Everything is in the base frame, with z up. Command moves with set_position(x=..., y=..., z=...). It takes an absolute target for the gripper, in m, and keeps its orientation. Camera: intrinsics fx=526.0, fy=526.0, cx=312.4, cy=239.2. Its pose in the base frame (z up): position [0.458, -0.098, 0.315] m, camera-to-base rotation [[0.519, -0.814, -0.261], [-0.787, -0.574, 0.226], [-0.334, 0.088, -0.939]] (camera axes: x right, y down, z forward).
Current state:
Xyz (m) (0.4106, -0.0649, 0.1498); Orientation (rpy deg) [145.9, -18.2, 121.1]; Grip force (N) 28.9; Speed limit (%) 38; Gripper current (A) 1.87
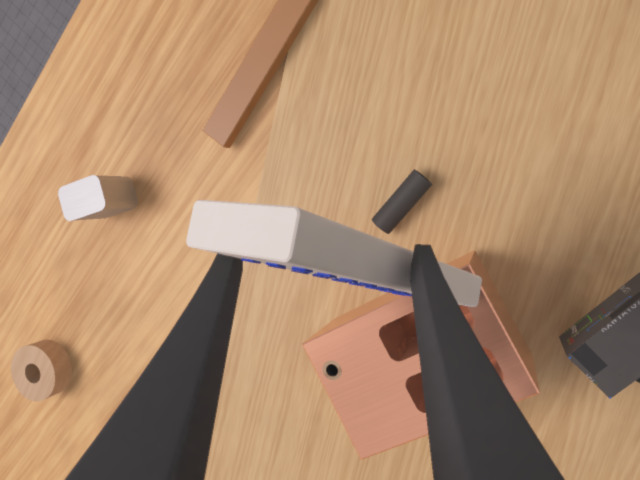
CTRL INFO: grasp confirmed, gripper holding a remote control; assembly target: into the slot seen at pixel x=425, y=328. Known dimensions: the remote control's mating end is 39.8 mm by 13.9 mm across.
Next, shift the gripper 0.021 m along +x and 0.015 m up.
set_position(x=0.4316, y=-0.0649, z=0.1648)

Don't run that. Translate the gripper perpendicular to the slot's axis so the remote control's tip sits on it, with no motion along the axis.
set_position(x=0.3876, y=-0.0722, z=0.1498)
